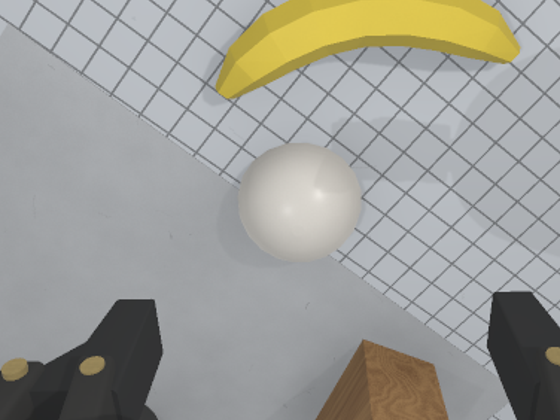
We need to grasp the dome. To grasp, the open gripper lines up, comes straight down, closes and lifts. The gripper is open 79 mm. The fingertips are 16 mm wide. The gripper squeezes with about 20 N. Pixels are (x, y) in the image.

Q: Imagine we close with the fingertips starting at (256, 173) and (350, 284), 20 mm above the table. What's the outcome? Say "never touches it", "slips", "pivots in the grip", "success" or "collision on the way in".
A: slips
